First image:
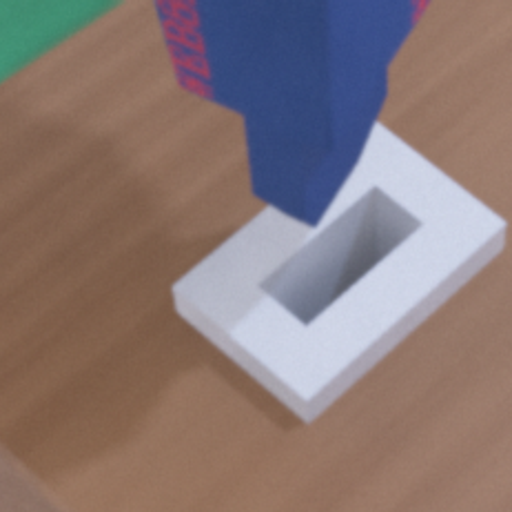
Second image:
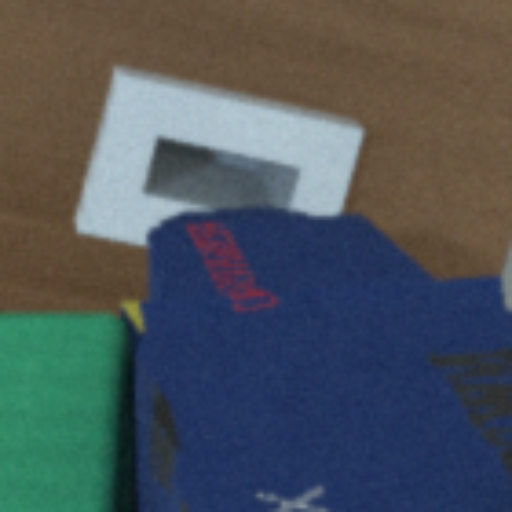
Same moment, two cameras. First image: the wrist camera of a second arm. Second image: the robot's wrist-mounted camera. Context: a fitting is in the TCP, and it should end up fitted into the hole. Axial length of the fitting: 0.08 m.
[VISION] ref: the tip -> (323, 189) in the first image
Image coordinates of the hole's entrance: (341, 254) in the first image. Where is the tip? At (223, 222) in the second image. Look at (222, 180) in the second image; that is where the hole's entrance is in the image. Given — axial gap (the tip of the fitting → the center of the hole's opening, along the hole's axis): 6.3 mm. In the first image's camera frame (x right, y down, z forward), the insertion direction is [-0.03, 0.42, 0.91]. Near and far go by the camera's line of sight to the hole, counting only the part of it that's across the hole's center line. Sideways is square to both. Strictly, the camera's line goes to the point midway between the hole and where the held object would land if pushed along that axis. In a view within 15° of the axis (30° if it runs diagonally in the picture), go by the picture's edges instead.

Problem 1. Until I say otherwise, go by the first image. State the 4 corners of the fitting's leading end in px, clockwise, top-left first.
(330, 150), (358, 162), (315, 229), (287, 216)
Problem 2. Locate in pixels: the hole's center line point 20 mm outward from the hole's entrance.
(337, 83)
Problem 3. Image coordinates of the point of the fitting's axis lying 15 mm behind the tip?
(316, 56)
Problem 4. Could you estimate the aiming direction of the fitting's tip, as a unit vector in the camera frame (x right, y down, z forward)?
[-0.02, 0.40, 0.92]
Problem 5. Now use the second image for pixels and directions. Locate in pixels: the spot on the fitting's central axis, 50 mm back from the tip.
(346, 468)
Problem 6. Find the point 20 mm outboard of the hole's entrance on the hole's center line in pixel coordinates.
(253, 252)
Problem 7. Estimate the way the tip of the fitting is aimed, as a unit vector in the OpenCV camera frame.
[-0.22, -0.22, 0.95]
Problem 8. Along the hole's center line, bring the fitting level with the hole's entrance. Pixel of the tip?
(214, 200)
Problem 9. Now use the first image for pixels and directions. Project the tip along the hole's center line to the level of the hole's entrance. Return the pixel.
(325, 238)
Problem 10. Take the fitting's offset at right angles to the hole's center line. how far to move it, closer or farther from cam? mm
closer, 2 mm
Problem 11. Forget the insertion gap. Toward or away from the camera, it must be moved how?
Toward the camera
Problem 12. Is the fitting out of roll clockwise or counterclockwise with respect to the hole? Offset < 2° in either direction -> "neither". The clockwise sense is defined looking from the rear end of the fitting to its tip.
counterclockwise
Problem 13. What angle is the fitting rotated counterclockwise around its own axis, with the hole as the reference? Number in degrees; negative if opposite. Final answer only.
16
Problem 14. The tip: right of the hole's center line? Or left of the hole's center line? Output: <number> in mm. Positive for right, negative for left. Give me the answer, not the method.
-1
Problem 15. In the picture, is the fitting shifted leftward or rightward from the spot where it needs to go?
It's shifted leftward.
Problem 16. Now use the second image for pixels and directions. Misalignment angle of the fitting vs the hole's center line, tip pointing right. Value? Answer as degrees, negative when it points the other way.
-1
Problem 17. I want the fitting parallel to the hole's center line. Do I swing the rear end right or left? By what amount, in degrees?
left, 1°
